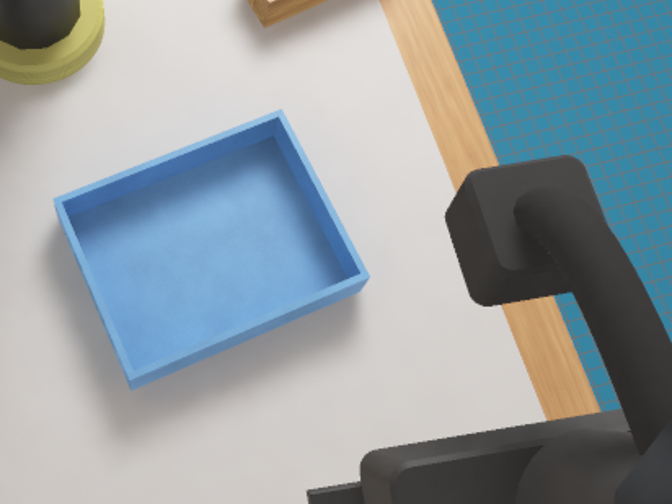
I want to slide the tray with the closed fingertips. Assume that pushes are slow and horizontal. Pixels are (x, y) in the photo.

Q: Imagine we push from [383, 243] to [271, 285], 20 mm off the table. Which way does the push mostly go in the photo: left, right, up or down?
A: left

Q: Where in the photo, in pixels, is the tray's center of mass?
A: [208, 249]

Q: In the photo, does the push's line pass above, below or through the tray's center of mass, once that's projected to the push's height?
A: Below it

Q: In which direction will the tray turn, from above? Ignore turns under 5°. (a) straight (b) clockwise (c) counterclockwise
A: b
